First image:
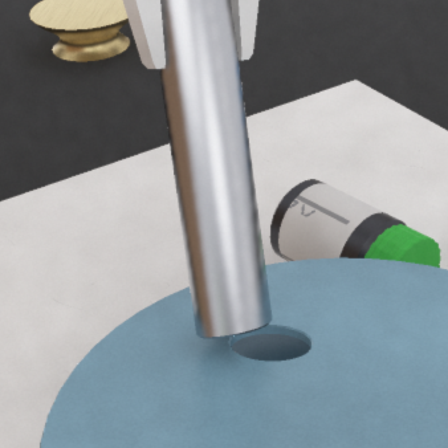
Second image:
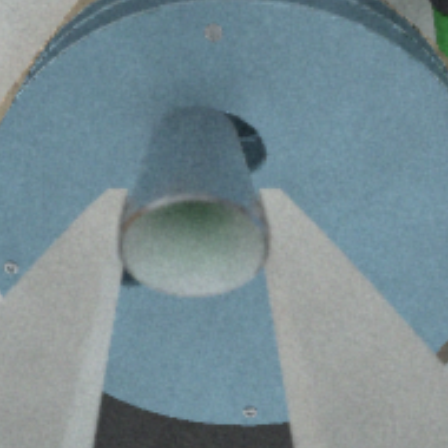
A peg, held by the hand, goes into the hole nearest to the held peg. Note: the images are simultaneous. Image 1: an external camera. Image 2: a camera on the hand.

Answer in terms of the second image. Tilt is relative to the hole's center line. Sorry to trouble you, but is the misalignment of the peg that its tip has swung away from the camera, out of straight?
Yes
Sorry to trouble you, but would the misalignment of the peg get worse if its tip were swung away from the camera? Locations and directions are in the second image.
Yes
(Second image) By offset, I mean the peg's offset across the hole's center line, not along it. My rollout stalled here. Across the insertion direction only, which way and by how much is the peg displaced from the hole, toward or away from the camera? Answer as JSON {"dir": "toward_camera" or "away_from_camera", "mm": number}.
{"dir": "toward_camera", "mm": 4.0}
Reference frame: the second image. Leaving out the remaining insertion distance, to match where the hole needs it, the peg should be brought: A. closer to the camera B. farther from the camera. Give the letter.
B
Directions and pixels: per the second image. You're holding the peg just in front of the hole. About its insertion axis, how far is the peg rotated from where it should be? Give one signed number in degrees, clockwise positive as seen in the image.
-39°
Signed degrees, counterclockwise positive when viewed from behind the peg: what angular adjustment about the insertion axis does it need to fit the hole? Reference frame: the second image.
-39
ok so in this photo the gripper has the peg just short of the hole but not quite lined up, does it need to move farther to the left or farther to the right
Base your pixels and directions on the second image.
farther to the right
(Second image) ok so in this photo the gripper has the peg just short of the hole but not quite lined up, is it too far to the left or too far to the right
too far to the left
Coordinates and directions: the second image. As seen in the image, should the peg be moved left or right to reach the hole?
Right
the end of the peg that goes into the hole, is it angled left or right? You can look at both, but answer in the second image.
left
